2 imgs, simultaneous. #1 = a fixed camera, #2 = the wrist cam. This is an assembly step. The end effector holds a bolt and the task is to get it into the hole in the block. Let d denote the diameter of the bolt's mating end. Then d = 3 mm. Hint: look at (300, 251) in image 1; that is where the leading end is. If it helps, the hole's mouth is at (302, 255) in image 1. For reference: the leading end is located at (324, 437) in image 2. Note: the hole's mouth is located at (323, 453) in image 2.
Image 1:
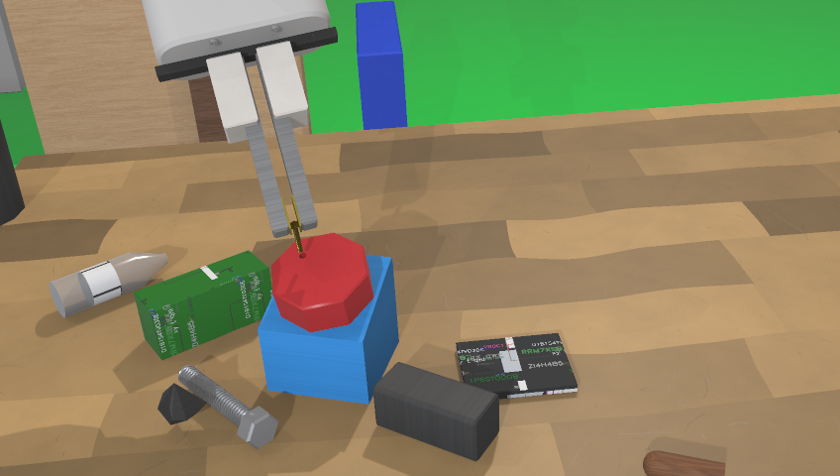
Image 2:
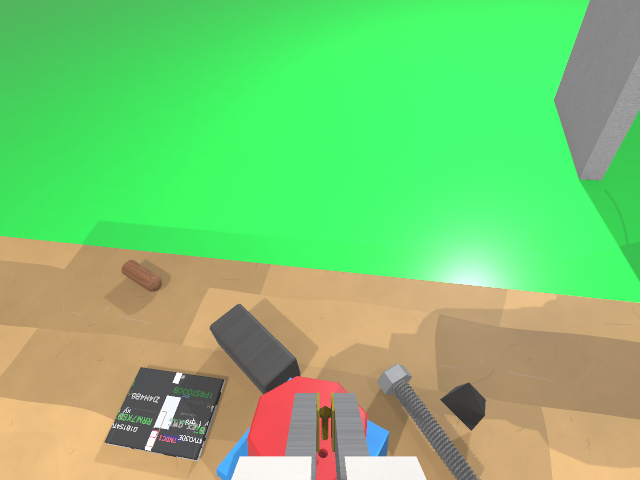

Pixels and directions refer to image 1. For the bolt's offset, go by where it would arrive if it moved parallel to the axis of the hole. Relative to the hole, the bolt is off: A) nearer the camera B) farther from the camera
A
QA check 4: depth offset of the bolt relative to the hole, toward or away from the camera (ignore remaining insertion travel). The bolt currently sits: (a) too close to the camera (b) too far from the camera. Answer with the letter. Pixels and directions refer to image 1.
a
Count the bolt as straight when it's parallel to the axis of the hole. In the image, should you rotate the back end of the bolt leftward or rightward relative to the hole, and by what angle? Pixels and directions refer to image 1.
Leftward, 4°
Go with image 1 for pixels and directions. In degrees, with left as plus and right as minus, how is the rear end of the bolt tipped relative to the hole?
-4°
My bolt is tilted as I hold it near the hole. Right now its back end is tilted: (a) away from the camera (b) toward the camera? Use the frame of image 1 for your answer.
a
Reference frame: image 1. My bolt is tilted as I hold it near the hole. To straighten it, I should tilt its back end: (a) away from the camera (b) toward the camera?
b
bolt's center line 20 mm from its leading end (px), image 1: (294, 224)
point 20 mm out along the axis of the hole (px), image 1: (294, 231)
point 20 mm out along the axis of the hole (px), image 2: (326, 426)
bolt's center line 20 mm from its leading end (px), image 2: (325, 412)
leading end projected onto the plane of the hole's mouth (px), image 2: (323, 446)
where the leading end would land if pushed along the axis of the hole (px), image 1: (303, 259)
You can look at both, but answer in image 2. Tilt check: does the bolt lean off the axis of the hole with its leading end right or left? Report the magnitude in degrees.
right, 3°
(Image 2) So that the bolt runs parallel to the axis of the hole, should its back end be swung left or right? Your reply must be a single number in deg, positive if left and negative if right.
-3
